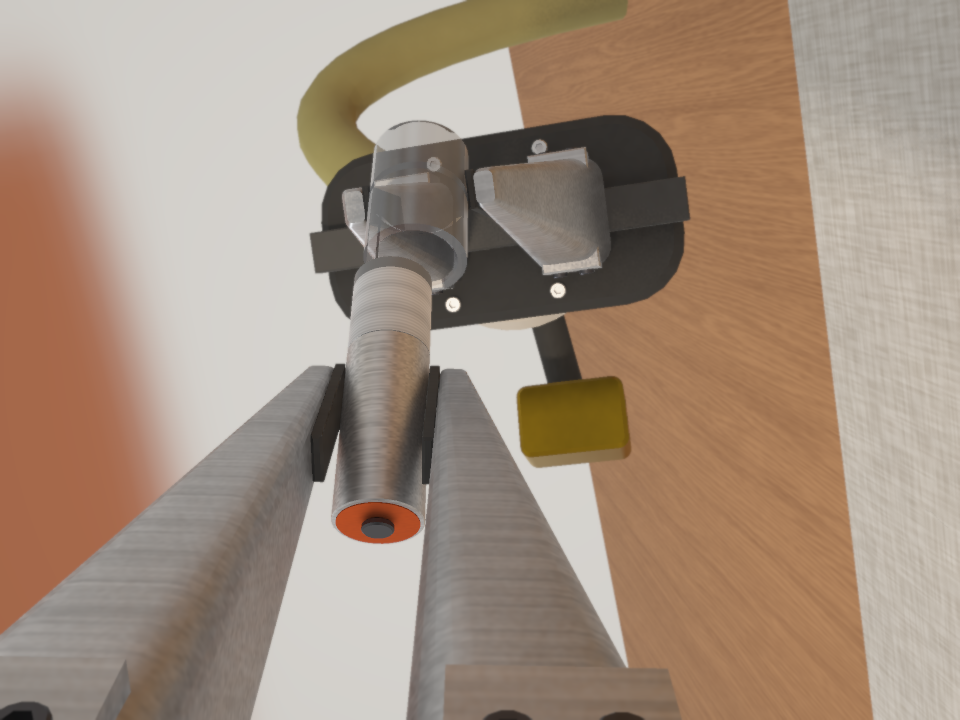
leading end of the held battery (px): [393, 281]
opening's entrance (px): [415, 260]
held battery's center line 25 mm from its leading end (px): [386, 391]
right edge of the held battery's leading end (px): [432, 284]
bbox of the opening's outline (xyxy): [375, 232, 455, 286]
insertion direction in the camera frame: [0.00, -0.80, 0.60]
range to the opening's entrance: 18.0 cm
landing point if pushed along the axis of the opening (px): [395, 255]

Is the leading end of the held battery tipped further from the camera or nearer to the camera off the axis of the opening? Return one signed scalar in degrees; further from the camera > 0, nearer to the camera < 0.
1

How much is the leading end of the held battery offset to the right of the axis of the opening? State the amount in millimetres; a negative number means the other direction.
-3.8

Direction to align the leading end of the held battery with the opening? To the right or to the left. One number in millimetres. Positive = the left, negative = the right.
-3.8
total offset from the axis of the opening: 3.9 mm
